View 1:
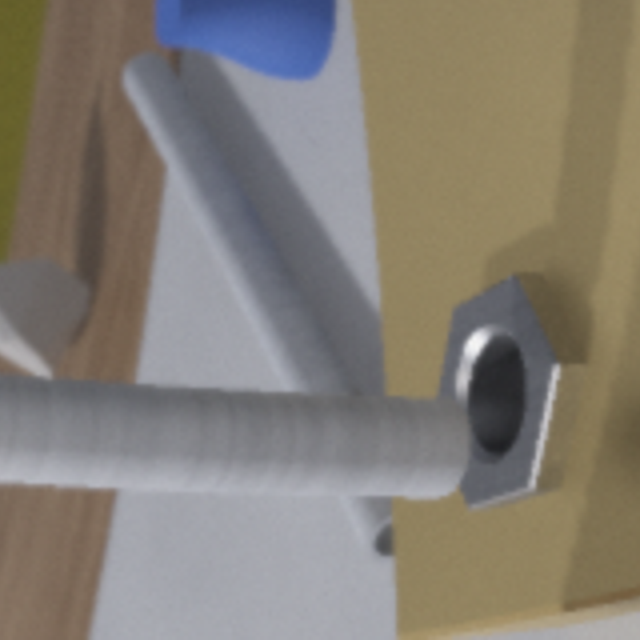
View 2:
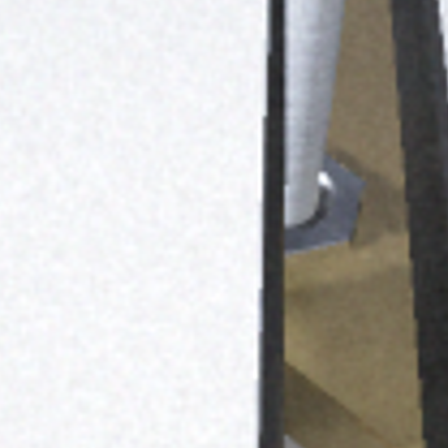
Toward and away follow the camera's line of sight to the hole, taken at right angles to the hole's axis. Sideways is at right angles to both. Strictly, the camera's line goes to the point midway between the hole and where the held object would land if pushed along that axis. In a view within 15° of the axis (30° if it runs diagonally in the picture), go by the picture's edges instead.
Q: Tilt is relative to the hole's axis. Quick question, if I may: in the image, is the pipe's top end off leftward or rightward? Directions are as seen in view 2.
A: It is off 4° rightward.
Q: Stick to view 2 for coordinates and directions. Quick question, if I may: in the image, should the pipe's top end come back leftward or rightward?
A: It should come back 4° leftward.
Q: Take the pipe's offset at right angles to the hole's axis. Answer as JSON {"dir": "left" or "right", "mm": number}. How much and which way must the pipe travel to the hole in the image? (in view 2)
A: {"dir": "right", "mm": 1}
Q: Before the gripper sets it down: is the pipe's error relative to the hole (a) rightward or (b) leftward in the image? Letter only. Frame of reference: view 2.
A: b
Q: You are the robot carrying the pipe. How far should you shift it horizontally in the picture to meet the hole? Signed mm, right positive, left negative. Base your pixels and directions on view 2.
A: +1 mm
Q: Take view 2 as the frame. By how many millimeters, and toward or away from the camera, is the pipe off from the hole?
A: 7 mm toward the camera.
